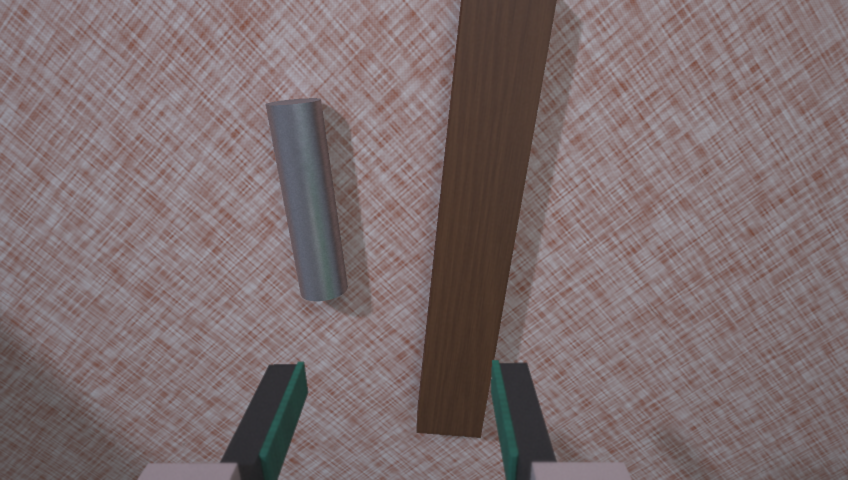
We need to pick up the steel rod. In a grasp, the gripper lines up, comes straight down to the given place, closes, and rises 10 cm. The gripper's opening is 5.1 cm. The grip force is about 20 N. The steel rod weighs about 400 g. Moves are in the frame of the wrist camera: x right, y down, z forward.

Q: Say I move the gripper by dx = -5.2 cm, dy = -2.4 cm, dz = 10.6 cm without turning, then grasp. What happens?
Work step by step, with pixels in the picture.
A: Open fingertips: (253, 267) and (356, 266)
Their height above the table: 3.2 cm
Way in: clear.
Between the pads: nothing. They close 0.6 cm short of it.
Answer: The fingers miss it, and close on air.

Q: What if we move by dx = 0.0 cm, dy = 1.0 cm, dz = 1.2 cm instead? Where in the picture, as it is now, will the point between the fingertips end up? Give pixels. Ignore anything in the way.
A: (400, 399)

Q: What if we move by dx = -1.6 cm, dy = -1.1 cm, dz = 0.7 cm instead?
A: (343, 330)
